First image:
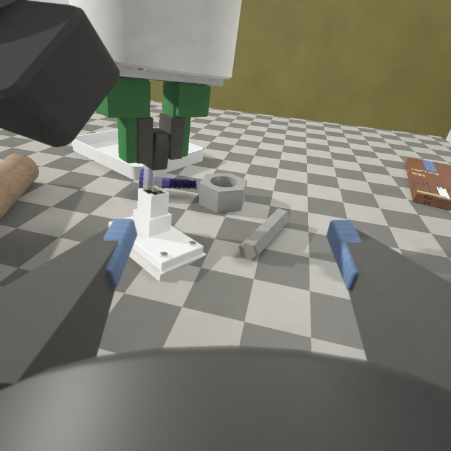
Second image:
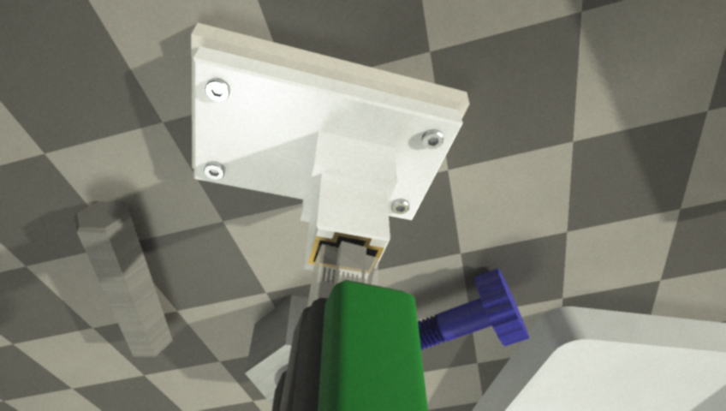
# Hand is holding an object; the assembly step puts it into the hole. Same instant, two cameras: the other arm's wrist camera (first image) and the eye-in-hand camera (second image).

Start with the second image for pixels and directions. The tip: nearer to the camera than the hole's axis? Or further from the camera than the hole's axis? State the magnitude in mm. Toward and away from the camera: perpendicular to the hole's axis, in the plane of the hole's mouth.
Nearer, 1.5 mm

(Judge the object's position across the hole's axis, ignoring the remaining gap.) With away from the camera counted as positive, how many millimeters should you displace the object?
1.5 mm

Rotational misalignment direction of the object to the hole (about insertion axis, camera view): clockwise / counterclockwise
clockwise

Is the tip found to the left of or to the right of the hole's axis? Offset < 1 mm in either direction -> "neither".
neither

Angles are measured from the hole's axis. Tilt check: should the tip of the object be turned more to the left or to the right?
left

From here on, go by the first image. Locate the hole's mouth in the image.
(153, 190)

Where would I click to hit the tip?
(152, 187)

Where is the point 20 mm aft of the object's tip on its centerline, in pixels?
(154, 158)

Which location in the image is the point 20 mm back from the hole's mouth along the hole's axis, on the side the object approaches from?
(155, 161)

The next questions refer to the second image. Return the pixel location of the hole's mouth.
(345, 255)

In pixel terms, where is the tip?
(346, 260)

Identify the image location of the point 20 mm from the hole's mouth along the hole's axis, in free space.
(342, 346)

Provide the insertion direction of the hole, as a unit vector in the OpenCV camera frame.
[0.00, -0.70, 0.71]

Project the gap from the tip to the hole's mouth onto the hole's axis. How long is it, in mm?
2.3 mm

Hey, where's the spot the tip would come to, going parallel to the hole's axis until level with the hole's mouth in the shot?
(346, 251)

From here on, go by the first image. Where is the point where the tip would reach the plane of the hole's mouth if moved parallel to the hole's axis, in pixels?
(152, 190)

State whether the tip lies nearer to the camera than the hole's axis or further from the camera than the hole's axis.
Nearer
